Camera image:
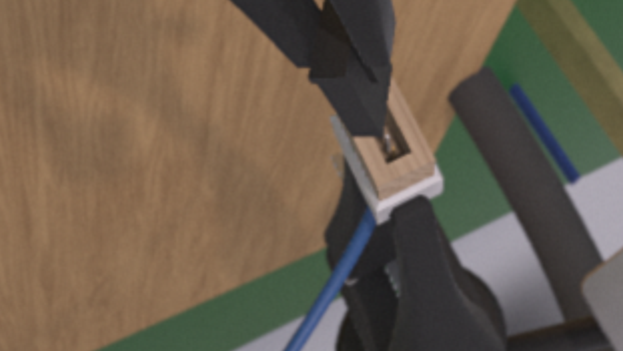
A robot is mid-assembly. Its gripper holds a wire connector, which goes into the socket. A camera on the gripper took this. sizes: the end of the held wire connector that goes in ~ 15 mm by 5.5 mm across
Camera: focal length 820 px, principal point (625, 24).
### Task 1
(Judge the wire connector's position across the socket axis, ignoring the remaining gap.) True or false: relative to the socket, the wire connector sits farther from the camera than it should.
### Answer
False

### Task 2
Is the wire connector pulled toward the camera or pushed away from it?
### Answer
pulled

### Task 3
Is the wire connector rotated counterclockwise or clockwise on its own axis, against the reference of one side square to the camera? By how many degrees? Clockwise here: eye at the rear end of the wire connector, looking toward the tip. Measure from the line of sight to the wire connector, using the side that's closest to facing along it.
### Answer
clockwise, 32.9°

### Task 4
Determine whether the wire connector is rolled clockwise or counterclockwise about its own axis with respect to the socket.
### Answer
clockwise

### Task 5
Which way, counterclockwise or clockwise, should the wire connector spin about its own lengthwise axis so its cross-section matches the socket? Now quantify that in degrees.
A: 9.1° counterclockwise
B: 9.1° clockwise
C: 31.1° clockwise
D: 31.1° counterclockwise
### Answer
D

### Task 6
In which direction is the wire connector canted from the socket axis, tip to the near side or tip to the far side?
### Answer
near side

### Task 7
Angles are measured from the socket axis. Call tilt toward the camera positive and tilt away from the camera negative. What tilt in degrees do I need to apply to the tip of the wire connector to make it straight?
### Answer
-6.1°

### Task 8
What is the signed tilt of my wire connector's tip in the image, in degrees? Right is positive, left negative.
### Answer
11.3°

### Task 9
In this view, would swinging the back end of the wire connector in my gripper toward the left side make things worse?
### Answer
Yes
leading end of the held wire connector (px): (373, 101)
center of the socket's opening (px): (384, 128)
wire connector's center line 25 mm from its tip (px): (334, 33)
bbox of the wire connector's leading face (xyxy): [353, 66, 393, 138]
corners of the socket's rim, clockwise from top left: (356, 105), (382, 94), (412, 152), (386, 164)
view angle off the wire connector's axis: 31.0°
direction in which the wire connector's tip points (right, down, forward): [0.00, 0.53, 0.85]
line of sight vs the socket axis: 21.0°
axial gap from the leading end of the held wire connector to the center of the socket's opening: 25.6 mm
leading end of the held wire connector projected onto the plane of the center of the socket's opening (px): (379, 147)
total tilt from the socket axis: 12.8°
